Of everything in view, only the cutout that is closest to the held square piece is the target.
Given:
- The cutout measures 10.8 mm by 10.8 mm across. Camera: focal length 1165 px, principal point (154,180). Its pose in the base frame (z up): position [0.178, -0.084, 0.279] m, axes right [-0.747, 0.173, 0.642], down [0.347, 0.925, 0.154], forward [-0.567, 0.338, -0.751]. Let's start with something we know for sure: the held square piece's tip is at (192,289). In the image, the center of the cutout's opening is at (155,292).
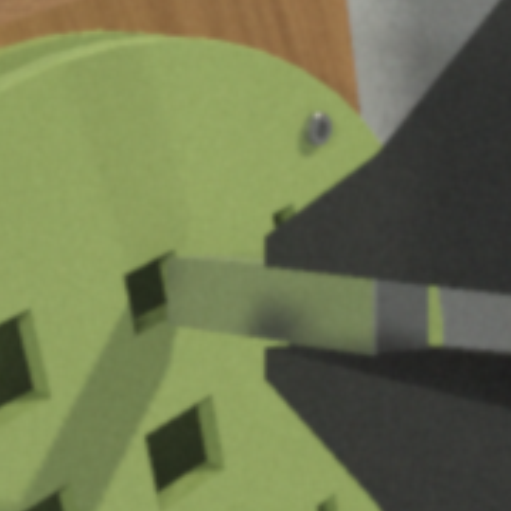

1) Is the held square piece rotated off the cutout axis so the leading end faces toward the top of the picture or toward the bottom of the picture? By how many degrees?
Down, 7.8 degrees
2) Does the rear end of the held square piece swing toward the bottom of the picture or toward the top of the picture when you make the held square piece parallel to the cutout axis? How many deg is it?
Down, 7.8 degrees
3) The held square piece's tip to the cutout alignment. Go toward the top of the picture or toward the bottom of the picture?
Down
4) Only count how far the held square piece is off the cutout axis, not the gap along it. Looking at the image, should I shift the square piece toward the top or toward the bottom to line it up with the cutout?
Shift it toward the bottom of the image.
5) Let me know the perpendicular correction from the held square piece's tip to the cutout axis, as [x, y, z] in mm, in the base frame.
[3.8, 0.0, 0.0]
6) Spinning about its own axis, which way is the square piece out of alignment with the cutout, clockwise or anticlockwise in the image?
It's out clockwise.
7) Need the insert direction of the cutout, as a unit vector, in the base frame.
[0.00, 0.00, -1.00]
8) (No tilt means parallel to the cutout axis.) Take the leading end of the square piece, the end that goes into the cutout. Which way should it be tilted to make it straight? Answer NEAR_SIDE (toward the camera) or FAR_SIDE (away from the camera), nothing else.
NEAR_SIDE
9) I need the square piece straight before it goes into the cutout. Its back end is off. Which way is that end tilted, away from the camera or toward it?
Toward the camera.
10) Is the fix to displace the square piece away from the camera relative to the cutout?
No
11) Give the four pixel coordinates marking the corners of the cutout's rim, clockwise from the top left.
(122,275), (174,248), (185,308), (135,337)
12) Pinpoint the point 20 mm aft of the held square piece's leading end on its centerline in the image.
(280,298)
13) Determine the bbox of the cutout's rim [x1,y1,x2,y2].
[122, 248, 185, 337]
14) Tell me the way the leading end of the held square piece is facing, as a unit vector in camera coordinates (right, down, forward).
[-0.59, 0.01, 0.80]
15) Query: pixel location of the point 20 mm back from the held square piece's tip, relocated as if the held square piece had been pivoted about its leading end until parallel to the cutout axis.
(285,320)
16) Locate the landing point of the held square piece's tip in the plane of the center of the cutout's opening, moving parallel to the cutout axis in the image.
(173,282)
